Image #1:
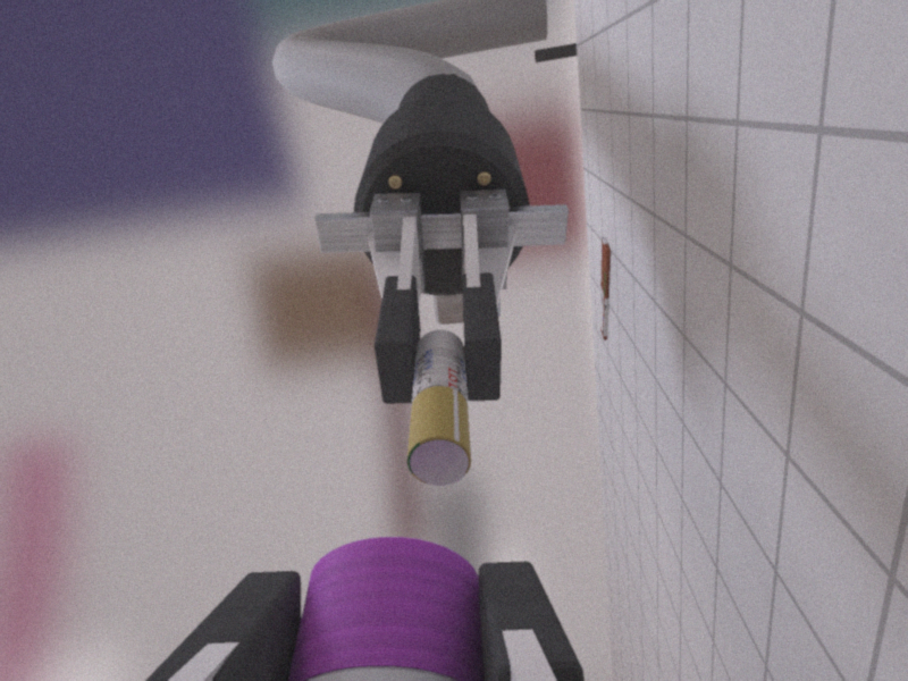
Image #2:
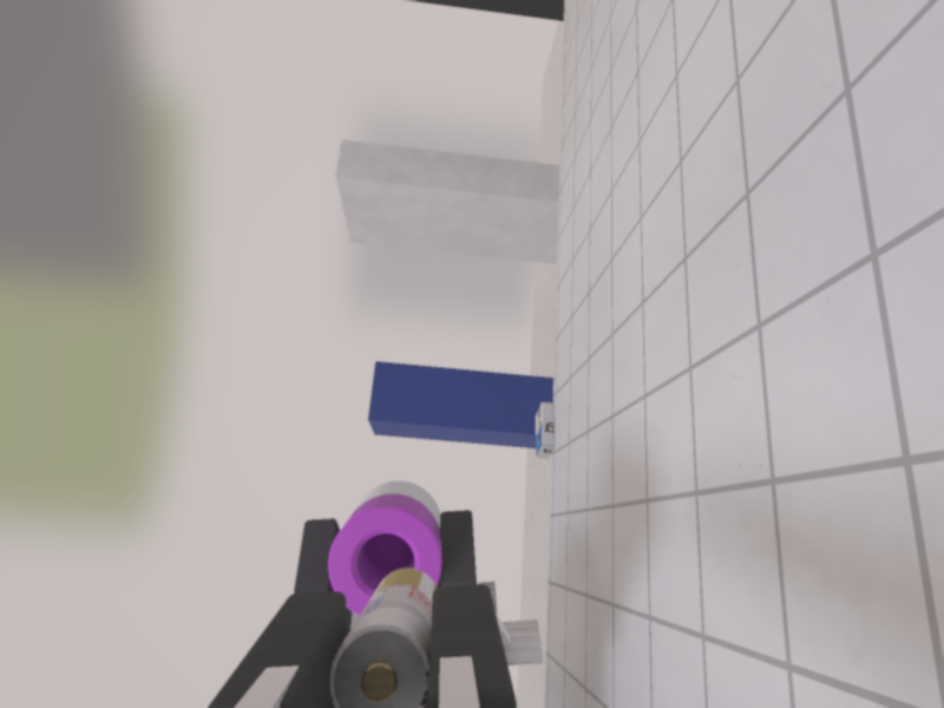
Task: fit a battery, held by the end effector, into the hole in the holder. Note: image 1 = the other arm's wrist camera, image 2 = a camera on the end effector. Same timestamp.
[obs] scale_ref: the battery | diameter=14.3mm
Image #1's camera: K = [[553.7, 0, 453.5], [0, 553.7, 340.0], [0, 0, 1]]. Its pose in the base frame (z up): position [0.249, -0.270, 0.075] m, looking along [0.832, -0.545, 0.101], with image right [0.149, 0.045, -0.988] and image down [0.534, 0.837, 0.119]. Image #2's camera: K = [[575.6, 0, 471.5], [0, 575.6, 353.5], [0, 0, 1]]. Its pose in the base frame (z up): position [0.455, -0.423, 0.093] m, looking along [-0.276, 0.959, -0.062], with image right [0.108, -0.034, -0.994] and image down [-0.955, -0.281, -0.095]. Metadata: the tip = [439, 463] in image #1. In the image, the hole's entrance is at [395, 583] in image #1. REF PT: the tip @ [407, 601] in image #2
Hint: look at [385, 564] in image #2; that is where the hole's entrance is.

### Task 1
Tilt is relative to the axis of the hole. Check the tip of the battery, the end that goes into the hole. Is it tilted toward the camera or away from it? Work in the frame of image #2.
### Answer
Away from it
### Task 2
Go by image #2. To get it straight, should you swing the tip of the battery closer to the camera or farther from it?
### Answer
closer
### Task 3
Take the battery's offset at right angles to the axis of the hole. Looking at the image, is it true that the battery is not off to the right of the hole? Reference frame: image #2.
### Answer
No
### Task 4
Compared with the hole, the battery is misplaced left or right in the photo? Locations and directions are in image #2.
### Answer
Right
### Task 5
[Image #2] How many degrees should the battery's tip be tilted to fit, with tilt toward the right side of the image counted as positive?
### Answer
-3°
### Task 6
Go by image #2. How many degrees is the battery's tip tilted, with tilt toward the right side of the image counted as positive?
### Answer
3°
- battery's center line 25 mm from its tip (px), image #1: [440, 397]
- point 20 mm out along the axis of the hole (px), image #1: [402, 493]
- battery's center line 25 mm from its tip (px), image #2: [396, 631]
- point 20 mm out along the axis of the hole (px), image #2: [376, 590]
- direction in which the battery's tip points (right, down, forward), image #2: [-0.03, 0.20, 0.98]
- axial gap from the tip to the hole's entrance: 28 mm
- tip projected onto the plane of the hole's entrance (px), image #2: [413, 563]
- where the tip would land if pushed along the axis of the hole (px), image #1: [437, 582]
